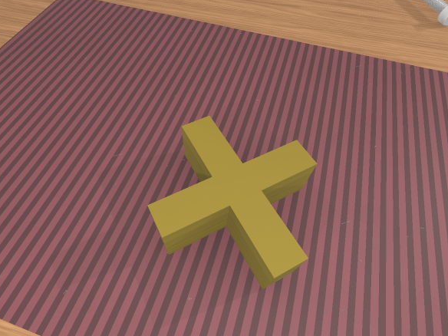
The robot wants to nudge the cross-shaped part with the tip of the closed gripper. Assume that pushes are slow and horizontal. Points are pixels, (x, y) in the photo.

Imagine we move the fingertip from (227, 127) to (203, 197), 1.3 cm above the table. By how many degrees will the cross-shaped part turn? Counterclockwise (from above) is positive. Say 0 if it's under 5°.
36
